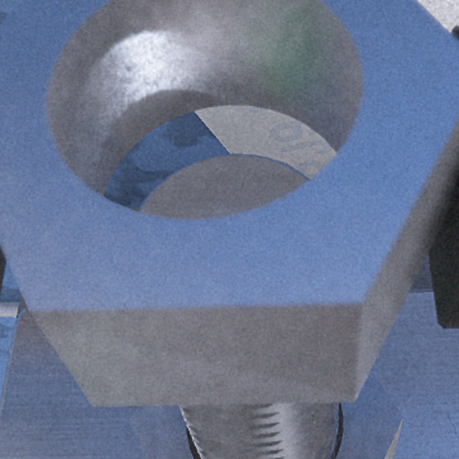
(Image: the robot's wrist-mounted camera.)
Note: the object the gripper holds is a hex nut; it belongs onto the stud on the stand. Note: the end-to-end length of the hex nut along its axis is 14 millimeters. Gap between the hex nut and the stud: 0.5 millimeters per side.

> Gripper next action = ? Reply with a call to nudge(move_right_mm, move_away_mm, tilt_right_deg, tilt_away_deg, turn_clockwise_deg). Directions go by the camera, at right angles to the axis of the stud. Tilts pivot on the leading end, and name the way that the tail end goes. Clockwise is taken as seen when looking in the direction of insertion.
nudge(0.0, 0.1, 0, 0, 0)
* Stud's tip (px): [232, 241]
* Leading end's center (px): [226, 208]
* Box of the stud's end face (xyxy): [130, 155, 335, 340]
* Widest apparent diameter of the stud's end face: 206 px
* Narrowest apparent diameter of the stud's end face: 183 px
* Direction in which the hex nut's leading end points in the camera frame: [0.08, 0.62, 0.78]
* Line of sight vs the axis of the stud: 28°
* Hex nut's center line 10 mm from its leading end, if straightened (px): [210, 119]
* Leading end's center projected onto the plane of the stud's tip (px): [233, 243]
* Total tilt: 0°
